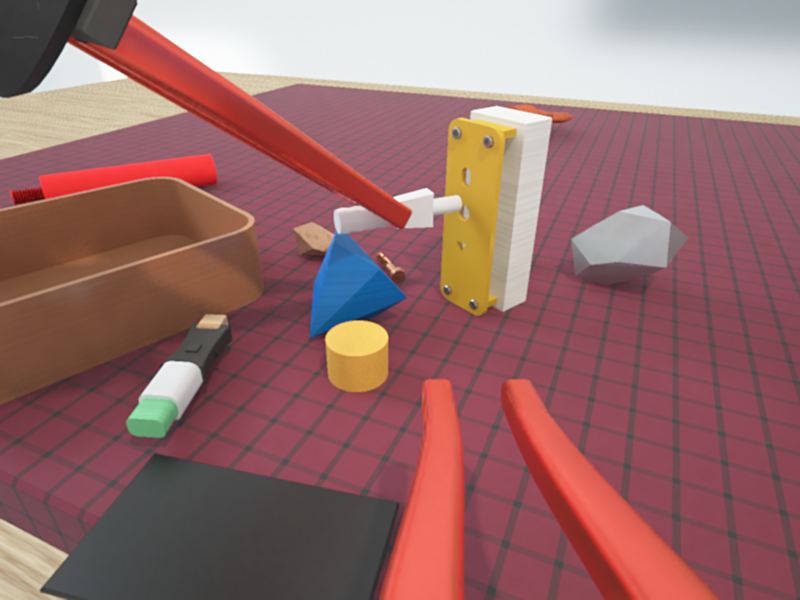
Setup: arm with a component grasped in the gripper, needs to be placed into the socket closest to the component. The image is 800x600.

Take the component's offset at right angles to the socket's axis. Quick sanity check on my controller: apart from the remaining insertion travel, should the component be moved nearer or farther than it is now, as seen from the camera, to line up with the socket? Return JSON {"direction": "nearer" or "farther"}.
{"direction": "farther"}
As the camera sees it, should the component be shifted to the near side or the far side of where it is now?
the far side
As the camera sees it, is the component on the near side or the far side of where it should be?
the near side
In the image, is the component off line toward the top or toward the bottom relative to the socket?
Toward the top
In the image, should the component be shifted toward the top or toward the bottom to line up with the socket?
Toward the bottom
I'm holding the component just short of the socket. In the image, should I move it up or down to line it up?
down
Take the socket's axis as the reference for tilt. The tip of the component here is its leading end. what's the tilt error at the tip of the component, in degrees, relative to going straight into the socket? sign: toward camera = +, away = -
+15.8°
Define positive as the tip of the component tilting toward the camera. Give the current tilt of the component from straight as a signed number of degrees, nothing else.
15.8
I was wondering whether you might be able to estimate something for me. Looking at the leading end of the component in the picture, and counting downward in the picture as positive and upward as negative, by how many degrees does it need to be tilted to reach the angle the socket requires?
-7.5°
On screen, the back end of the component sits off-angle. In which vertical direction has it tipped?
Up
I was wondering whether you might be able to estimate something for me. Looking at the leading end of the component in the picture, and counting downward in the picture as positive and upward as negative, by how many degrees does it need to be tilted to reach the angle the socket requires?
-7.5°
